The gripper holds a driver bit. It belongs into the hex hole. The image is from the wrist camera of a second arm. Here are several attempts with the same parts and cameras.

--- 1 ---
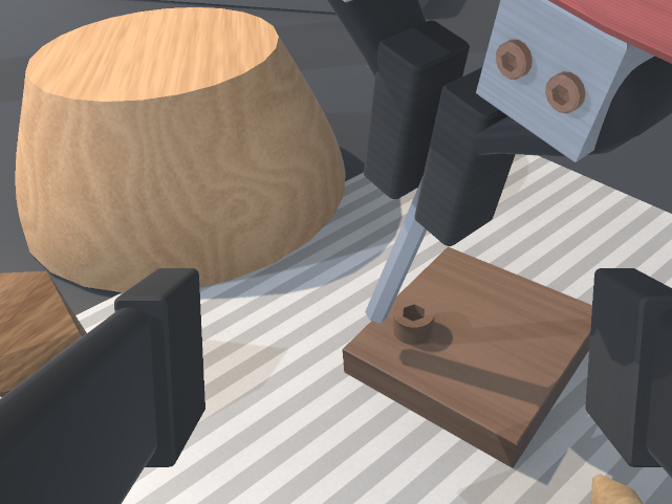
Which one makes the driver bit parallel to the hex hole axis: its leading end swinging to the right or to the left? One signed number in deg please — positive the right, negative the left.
19
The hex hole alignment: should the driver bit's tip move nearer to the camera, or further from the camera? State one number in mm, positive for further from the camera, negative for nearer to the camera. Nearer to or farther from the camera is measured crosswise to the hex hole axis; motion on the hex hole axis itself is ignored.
4.7
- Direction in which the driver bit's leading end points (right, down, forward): [-0.29, 0.74, 0.60]
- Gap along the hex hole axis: 3.6 mm

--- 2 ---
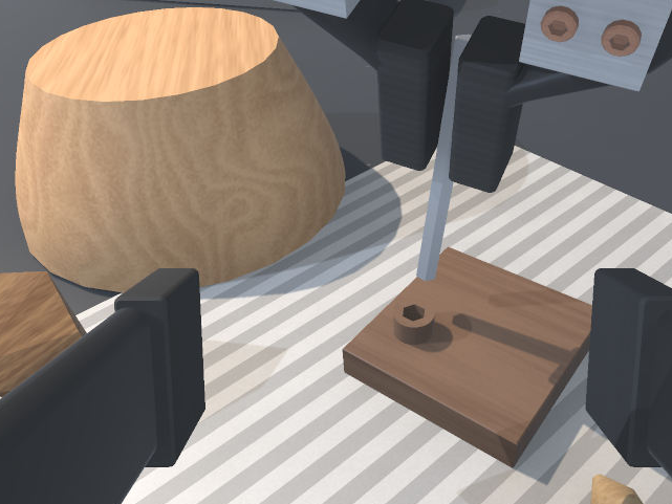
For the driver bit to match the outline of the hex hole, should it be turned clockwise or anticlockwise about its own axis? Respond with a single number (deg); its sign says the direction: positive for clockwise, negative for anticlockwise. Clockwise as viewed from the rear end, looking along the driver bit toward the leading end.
-3
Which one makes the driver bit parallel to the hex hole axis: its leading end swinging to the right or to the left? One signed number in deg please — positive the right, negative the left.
6
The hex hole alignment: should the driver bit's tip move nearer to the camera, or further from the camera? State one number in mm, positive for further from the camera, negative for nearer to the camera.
-8.1
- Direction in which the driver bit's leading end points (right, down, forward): [-0.06, 0.75, 0.66]
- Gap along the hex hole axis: 5.3 mm

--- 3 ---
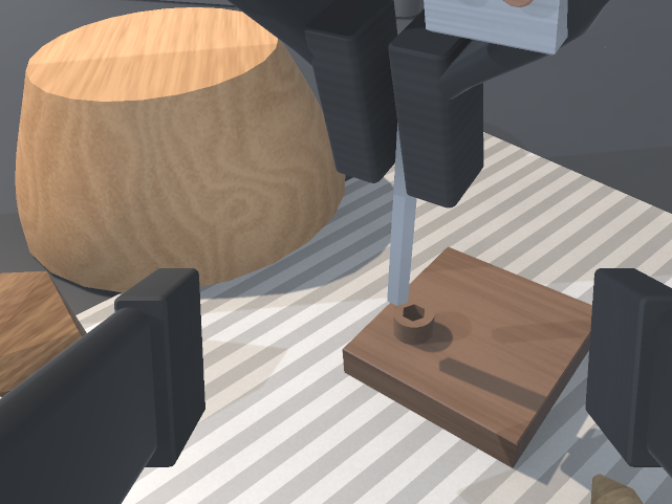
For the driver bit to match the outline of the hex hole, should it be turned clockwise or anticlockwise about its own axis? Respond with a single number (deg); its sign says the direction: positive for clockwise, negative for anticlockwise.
4
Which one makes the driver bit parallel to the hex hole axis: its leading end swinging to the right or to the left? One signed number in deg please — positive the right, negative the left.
3
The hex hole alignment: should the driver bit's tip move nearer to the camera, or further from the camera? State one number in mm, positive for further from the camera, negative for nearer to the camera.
5.2
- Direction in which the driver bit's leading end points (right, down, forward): [-0.02, 0.76, 0.65]
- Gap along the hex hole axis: 9.4 mm

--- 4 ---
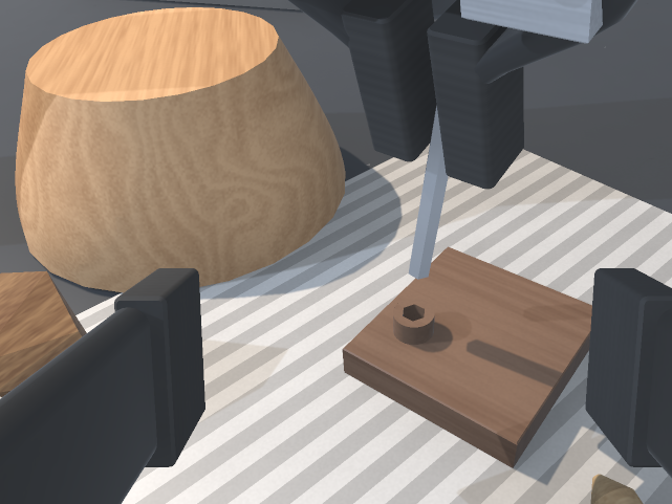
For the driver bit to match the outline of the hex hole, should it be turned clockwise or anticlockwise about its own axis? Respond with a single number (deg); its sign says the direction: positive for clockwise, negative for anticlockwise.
-1
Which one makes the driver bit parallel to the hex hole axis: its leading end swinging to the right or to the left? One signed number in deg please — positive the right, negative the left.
7
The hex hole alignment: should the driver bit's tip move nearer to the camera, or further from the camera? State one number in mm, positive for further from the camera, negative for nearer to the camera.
-1.6
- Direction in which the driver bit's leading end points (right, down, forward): [-0.07, 0.72, 0.69]
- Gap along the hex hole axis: 11.6 mm

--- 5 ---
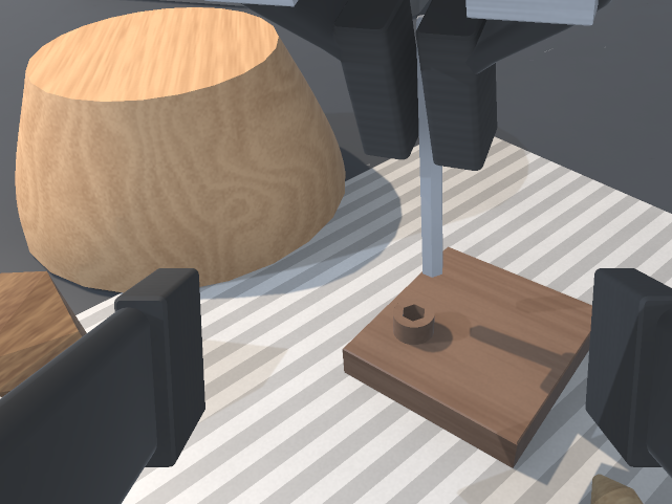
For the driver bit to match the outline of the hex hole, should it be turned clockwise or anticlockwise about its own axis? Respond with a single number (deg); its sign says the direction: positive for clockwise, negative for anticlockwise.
-1
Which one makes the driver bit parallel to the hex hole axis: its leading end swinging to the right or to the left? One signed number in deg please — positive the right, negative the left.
-2
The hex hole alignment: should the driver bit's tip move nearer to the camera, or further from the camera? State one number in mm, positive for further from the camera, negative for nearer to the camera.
-5.3
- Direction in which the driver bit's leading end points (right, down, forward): [0.08, 0.79, 0.61]
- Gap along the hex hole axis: 8.9 mm

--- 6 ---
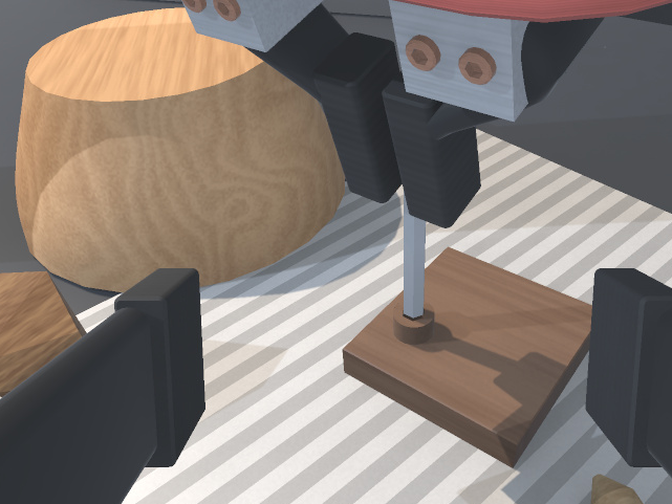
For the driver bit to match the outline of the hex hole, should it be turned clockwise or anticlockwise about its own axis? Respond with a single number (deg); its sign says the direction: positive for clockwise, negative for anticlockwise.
0
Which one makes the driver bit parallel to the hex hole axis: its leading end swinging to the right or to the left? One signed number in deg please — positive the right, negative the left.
0
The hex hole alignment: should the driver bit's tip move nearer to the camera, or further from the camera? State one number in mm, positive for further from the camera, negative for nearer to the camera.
0.0
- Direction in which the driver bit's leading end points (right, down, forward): [0.04, 0.79, 0.62]
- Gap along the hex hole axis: 0.5 mm

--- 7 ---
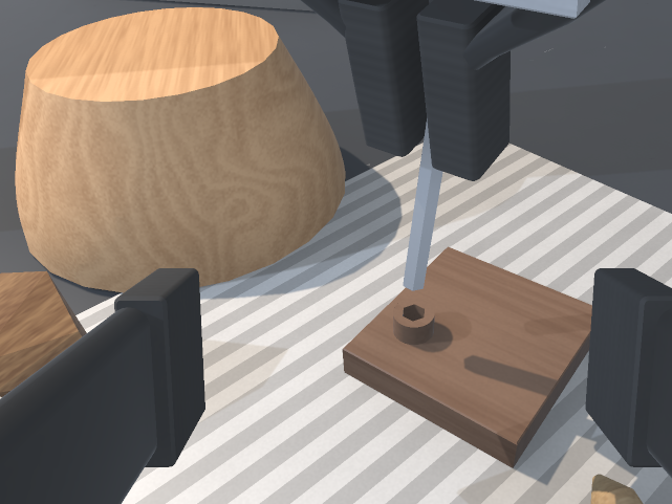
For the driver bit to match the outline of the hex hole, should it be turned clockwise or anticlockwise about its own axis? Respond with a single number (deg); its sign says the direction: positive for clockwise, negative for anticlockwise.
0
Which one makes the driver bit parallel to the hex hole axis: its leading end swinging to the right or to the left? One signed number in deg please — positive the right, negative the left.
6
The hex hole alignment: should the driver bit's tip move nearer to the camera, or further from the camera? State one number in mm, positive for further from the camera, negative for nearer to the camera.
3.4
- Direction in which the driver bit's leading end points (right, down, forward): [-0.08, 0.81, 0.57]
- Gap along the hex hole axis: 12.1 mm

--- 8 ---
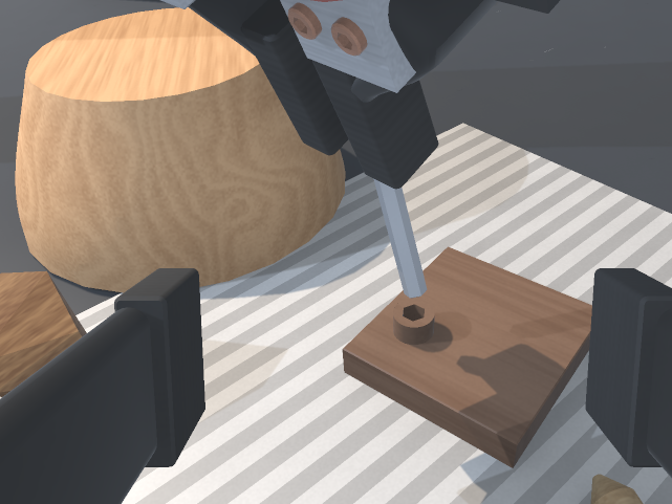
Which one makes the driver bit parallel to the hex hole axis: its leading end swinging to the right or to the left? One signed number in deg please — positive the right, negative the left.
-13
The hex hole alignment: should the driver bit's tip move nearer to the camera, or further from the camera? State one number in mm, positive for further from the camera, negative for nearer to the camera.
4.2
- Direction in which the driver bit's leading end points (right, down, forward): [0.25, 0.87, 0.42]
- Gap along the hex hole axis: 10.3 mm
